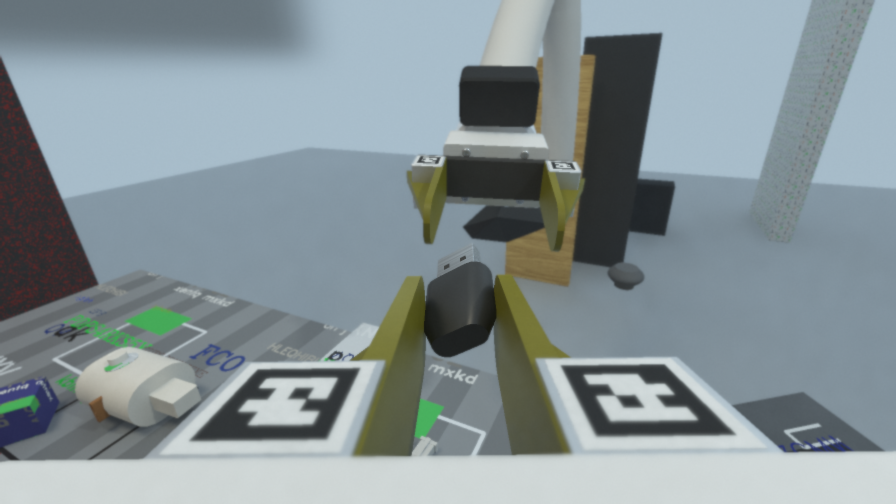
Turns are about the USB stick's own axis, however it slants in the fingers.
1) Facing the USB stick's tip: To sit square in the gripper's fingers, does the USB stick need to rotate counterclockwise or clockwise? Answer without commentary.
counterclockwise
